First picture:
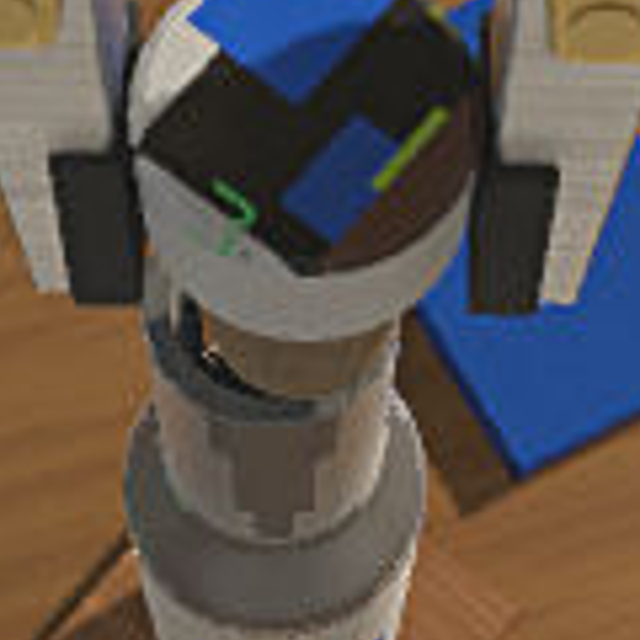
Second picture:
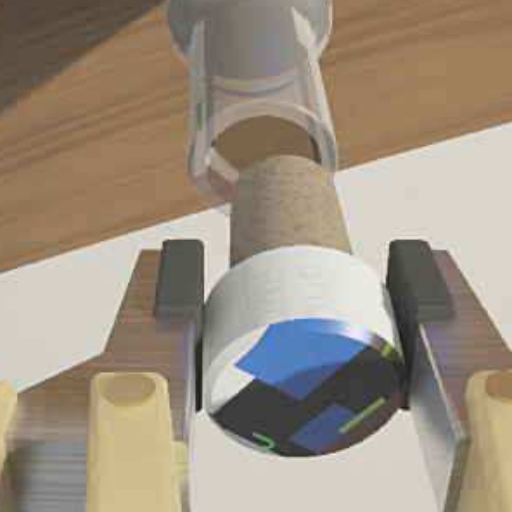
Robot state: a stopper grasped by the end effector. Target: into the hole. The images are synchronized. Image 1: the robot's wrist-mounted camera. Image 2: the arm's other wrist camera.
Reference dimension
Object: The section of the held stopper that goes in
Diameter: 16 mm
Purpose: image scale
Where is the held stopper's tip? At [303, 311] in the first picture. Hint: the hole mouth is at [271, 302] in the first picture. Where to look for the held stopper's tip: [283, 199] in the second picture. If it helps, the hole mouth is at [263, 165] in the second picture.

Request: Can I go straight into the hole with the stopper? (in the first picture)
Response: Not yet. Shift the stopper 2.5 mm to the left and 2.6 mm further from the camera. Then slide it straight in.
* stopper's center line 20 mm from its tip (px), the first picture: [305, 210]
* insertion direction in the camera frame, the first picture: [-0.04, 0.30, 0.95]
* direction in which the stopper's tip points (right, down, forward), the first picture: [-0.04, 0.30, 0.95]
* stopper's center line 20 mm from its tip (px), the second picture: [294, 295]
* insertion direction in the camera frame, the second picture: [-0.02, -0.67, 0.75]
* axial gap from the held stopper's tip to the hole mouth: 4.7 mm
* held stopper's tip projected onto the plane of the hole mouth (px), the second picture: [281, 180]
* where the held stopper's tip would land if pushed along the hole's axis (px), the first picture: [302, 332]
